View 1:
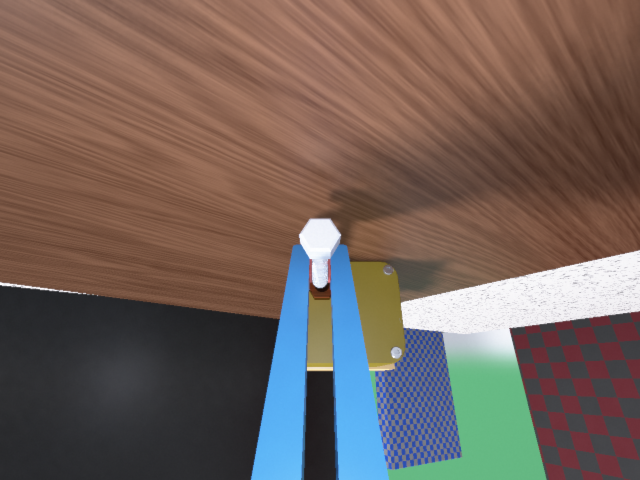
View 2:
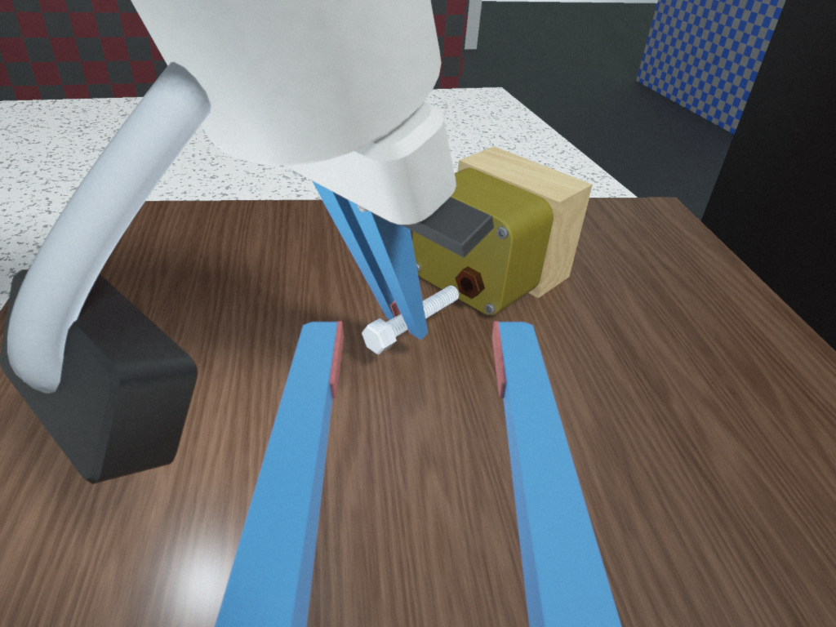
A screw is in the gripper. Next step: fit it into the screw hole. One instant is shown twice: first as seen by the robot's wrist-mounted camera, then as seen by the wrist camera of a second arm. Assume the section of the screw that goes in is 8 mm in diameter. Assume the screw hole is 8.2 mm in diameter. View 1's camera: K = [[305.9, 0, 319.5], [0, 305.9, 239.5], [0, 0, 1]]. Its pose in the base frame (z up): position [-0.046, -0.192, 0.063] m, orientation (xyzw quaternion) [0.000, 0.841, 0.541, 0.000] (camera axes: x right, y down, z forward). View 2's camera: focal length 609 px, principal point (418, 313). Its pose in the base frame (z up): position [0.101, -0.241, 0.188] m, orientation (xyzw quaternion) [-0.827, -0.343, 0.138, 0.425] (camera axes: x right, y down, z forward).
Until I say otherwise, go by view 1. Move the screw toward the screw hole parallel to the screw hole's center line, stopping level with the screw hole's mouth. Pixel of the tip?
(320, 286)
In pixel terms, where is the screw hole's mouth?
(321, 284)
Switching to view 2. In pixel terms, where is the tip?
(453, 292)
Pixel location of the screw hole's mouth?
(466, 284)
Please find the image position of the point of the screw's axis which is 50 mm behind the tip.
(379, 336)
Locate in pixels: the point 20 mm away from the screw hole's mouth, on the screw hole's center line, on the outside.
(440, 300)
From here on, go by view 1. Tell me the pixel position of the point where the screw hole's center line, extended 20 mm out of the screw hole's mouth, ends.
(322, 273)
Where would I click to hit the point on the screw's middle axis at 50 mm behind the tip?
(320, 239)
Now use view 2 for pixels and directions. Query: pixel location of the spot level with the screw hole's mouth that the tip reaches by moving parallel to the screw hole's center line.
(468, 283)
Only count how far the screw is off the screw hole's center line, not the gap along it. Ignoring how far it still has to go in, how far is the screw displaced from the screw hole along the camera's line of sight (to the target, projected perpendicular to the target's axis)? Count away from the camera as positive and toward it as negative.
-2 mm
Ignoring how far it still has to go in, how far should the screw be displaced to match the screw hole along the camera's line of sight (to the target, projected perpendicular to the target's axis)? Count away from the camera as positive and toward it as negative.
+2 mm
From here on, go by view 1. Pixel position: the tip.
(320, 280)
